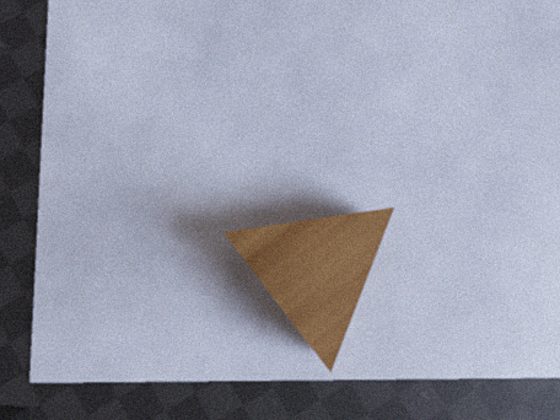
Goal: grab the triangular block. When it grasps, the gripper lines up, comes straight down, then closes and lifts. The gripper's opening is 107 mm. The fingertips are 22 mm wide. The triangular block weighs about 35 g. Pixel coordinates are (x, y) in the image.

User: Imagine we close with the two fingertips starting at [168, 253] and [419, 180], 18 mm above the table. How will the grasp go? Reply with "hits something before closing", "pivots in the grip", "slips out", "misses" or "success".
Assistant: success
